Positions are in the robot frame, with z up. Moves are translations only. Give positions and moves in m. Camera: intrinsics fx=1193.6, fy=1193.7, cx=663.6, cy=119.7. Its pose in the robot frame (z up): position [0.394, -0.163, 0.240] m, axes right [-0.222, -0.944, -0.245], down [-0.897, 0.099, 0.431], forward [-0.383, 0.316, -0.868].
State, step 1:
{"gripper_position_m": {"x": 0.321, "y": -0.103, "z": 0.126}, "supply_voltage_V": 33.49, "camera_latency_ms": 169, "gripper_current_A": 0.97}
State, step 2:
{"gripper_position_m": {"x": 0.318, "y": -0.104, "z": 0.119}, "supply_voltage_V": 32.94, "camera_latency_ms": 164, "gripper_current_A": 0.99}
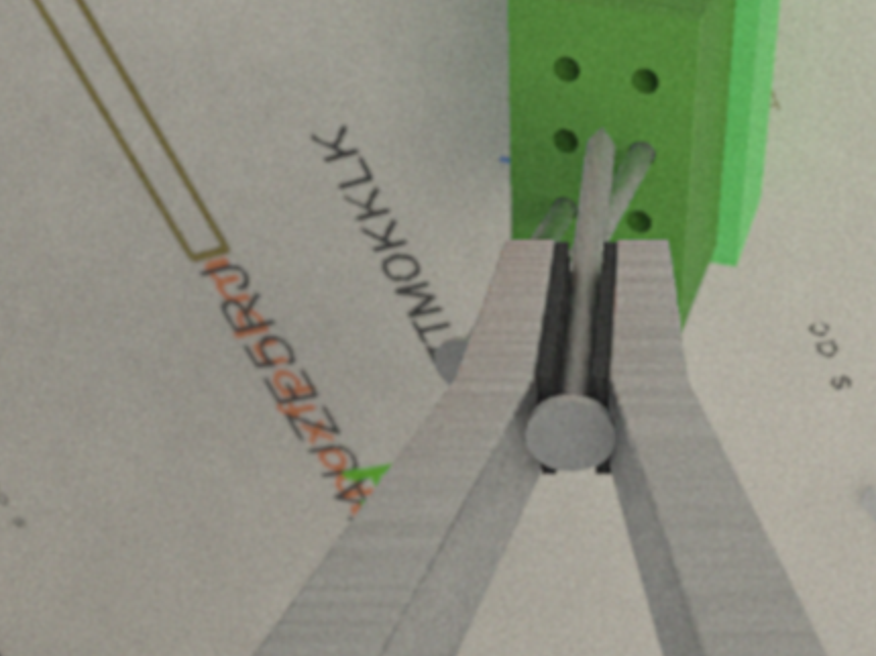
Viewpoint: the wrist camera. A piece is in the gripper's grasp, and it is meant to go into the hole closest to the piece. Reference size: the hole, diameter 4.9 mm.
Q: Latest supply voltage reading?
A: 32.94 V
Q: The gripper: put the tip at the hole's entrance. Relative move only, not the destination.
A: {"x": 0.001, "y": -0.003, "z": -0.015}
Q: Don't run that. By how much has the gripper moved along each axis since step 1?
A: {"x": -0.003, "y": -0.001, "z": -0.007}
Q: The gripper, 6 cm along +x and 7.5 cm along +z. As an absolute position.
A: {"x": 0.378, "y": -0.104, "z": 0.194}
